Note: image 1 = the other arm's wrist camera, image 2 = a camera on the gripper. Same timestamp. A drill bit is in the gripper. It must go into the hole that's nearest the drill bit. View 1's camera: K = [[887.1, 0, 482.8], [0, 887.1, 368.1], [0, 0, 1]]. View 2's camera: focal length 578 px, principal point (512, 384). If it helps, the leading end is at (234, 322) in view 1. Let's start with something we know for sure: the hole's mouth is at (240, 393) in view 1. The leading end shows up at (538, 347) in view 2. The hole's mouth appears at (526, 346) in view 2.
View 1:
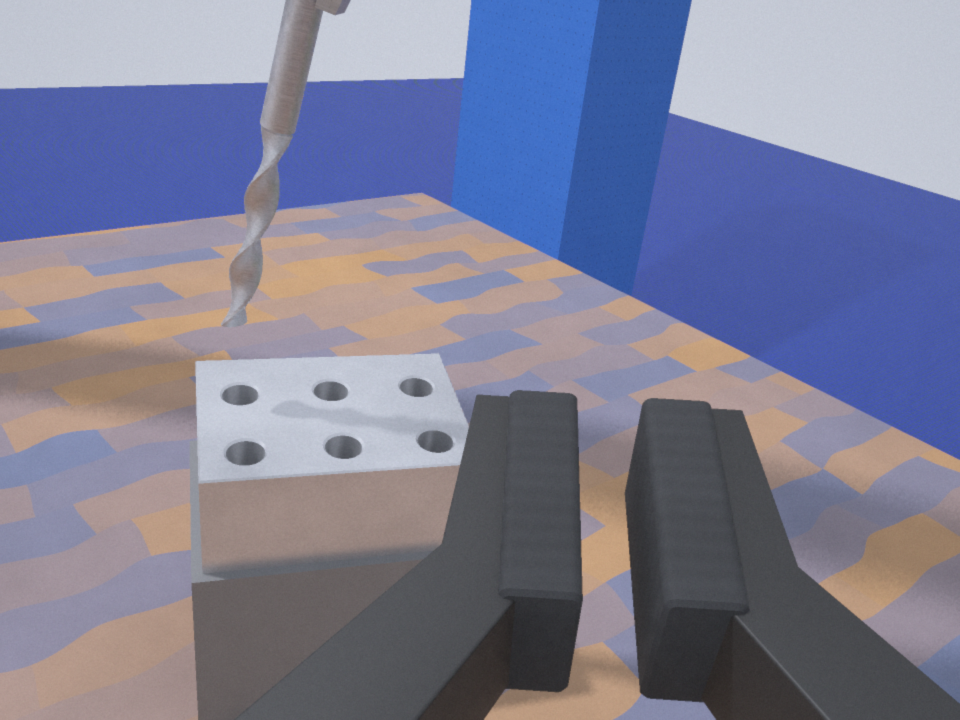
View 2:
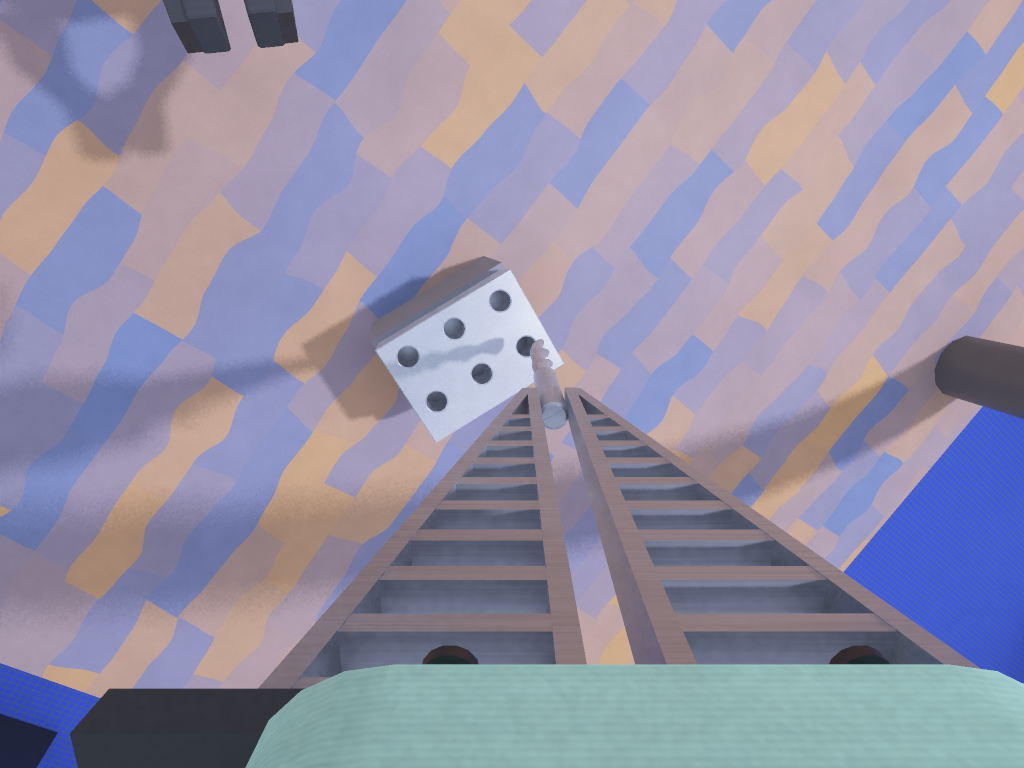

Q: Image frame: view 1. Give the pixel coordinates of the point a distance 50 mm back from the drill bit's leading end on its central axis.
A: (272, 149)
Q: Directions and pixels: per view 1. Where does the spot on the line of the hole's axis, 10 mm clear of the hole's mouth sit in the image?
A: (240, 364)
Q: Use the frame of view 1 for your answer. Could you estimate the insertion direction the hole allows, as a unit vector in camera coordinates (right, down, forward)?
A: [-0.14, 0.82, 0.55]
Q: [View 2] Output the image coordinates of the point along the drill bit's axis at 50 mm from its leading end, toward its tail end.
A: (544, 374)
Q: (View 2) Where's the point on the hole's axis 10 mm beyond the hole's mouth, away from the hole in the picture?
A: (530, 348)
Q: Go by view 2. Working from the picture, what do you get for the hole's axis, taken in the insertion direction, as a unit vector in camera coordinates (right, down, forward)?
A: [-0.17, -0.17, 0.97]
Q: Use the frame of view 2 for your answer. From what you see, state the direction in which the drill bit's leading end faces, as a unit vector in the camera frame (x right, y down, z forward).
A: [0.00, -0.26, 0.97]
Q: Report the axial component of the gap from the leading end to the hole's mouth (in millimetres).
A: 25.1 mm
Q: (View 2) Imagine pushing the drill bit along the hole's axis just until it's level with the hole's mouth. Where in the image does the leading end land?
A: (527, 341)
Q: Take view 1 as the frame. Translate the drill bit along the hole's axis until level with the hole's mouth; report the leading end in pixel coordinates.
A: (235, 397)
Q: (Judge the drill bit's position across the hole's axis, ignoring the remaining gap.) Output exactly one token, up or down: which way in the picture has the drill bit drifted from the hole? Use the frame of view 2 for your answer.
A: up
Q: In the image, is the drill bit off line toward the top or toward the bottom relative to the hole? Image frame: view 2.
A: Toward the top
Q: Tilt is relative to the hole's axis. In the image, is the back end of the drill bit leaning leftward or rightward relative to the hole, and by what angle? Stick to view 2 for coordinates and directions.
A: Leftward, 10°
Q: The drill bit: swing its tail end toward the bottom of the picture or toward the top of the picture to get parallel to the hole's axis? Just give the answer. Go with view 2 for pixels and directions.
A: up
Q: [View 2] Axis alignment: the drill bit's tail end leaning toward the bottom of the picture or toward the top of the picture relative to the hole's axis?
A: down
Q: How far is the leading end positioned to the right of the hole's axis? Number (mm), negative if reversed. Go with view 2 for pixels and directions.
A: 0.3
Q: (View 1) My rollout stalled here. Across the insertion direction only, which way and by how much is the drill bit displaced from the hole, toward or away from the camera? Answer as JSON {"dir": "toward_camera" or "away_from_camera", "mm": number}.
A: {"dir": "toward_camera", "mm": 2.0}
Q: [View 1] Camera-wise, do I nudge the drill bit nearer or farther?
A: farther
